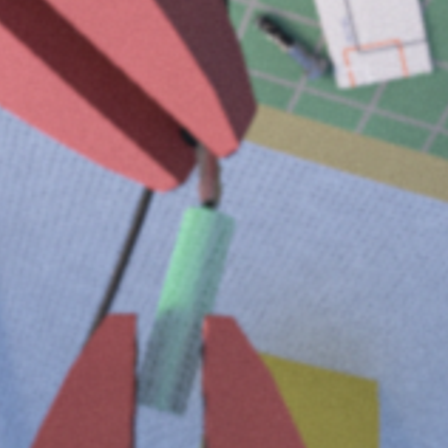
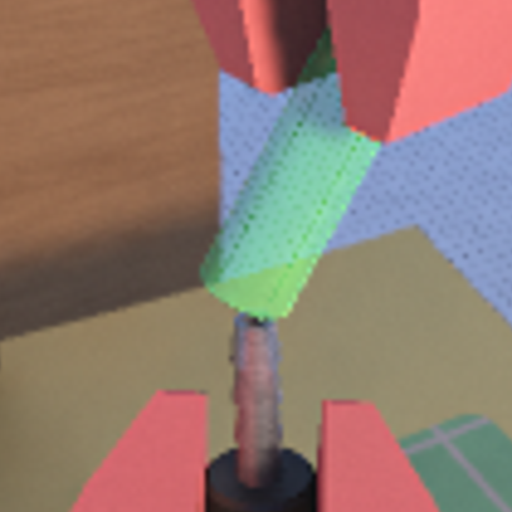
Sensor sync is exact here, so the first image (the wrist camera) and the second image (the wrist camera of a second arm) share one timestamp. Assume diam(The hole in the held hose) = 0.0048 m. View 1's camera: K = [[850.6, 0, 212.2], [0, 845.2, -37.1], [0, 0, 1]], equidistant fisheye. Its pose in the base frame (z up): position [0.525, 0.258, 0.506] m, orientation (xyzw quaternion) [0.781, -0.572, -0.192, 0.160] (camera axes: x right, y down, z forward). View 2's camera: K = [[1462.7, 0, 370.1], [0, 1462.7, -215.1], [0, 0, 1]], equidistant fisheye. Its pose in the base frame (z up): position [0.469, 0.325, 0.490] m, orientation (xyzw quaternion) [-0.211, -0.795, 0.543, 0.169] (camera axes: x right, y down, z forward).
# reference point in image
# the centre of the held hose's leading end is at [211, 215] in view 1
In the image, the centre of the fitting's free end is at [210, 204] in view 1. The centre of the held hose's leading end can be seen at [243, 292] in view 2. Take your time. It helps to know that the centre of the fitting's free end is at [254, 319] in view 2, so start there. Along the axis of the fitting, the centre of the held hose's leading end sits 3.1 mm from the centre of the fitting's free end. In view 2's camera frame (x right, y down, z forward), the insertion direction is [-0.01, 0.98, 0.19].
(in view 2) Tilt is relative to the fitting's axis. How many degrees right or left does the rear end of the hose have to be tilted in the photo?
26.6° left.
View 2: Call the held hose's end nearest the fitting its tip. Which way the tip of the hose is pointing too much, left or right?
It points too much to the left.
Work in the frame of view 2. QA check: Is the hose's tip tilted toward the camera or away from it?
The tip is tilted 3.1° toward the camera.
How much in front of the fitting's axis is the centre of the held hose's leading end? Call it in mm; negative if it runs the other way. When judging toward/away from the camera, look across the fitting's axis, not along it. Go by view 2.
1
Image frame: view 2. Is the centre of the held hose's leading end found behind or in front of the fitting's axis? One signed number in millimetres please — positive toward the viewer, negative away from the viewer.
1
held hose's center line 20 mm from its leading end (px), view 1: [179, 332]
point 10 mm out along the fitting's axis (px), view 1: [211, 253]
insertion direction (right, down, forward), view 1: [-0.02, -0.56, 0.83]
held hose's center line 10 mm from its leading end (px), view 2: [295, 194]
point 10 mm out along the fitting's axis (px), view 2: [251, 216]
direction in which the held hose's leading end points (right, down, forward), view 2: [-0.45, 0.89, 0.08]
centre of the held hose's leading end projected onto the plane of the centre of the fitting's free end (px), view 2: [244, 323]
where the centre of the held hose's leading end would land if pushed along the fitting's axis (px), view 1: [210, 200]
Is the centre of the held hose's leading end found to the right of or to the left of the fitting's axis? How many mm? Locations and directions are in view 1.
0 mm
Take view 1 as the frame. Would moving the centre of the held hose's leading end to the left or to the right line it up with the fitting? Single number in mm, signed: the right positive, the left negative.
0
